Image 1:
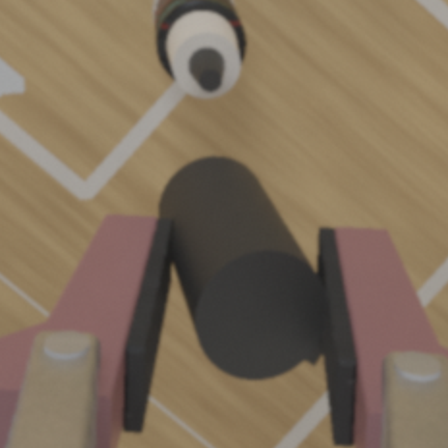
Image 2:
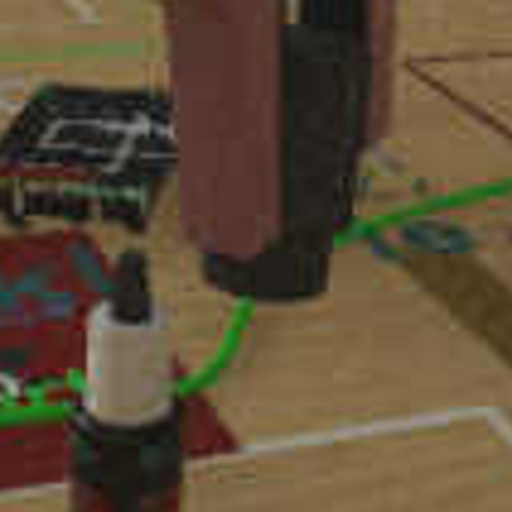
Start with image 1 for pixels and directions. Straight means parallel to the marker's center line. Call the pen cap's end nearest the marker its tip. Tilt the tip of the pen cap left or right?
Right
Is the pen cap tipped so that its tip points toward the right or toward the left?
Its tip points toward the left.
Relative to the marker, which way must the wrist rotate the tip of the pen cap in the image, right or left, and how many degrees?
Right, 7 degrees
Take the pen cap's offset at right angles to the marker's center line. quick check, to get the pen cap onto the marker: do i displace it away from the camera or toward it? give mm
toward the camera, 19.0 mm
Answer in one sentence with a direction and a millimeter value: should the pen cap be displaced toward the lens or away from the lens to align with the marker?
It should be displaced 19.0 mm toward the lens.
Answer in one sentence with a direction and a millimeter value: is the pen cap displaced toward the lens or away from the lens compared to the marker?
It is displaced 19.0 mm away from the lens.
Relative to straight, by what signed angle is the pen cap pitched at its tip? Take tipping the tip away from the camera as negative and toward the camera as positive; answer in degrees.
+2°
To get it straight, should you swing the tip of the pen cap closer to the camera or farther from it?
farther
